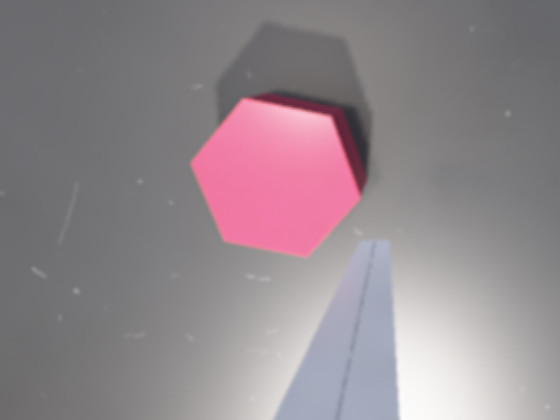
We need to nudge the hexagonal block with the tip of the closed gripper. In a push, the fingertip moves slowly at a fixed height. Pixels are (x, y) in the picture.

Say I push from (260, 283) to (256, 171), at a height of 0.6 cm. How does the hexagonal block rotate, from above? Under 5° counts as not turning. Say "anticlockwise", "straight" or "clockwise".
clockwise
